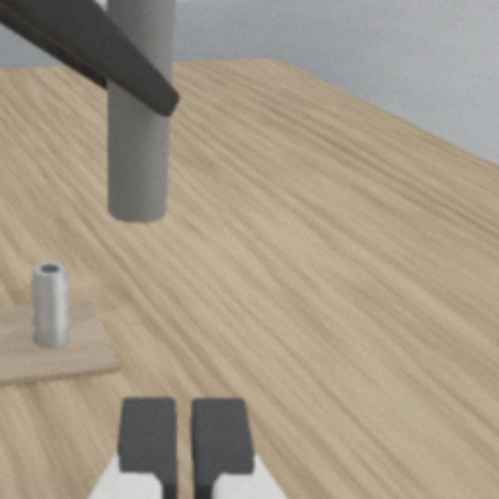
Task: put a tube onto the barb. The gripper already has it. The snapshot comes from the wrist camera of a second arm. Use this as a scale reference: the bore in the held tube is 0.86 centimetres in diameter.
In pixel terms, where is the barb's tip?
(49, 268)

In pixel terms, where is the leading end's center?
(137, 211)

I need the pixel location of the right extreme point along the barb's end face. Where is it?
(65, 269)

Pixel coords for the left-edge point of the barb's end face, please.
(33, 268)

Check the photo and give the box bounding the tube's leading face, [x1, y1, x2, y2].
[107, 200, 166, 224]

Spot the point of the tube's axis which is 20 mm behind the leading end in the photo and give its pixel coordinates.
(138, 121)

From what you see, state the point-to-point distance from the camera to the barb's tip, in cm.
16.2 cm

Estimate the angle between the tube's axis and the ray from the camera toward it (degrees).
67

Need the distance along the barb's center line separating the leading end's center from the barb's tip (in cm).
0.12

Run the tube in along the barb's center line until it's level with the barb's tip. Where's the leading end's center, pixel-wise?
(136, 217)

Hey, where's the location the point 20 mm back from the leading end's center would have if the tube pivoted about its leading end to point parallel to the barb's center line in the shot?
(140, 121)

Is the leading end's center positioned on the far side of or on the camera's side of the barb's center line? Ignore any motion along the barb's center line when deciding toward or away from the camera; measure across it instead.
far side

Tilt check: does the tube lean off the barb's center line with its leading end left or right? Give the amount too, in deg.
1° right
